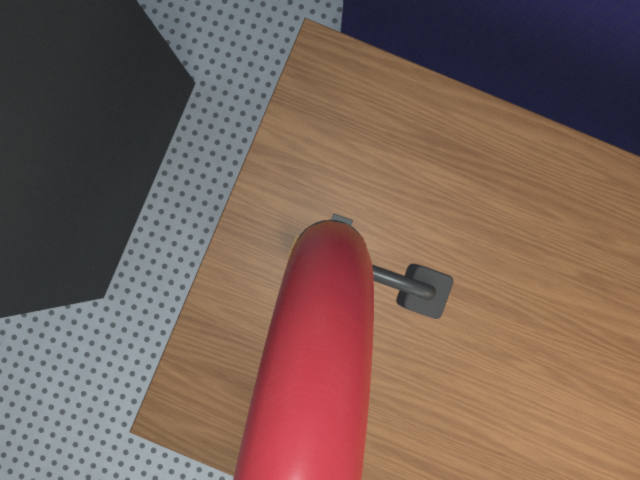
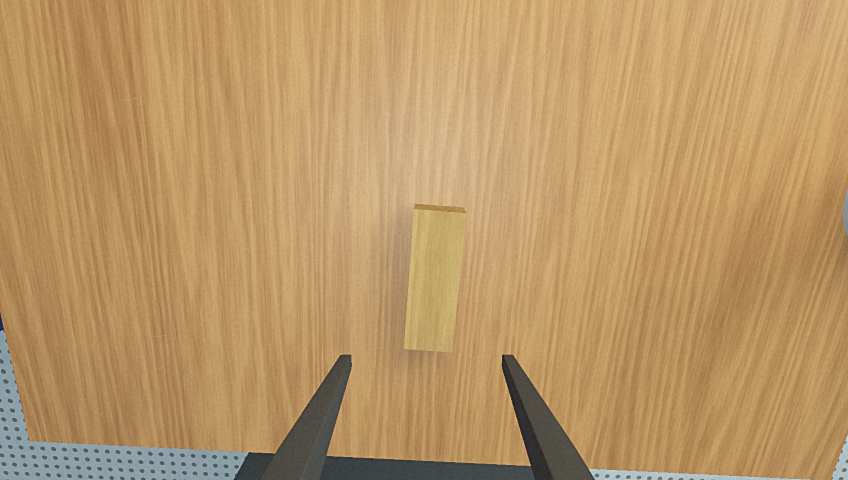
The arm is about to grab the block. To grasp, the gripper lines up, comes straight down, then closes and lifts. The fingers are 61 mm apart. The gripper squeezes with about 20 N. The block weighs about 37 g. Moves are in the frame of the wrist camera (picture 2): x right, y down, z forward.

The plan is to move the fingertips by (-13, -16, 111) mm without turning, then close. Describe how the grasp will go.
A finger hits the block on the way in.

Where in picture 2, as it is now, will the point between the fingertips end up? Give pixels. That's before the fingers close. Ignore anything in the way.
(407, 288)

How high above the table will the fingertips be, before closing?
3 mm

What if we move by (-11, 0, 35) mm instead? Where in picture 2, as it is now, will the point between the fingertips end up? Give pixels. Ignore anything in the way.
(403, 339)

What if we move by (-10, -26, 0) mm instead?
(402, 297)
